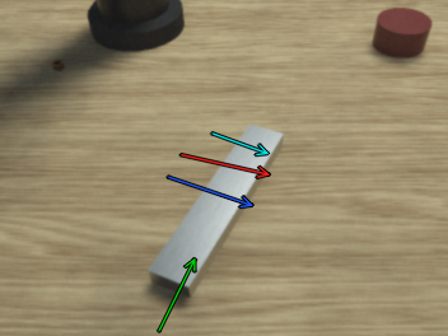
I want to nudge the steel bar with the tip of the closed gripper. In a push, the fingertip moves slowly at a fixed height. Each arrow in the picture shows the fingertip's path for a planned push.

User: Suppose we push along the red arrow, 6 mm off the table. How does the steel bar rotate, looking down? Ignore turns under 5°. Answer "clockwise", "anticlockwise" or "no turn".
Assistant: clockwise
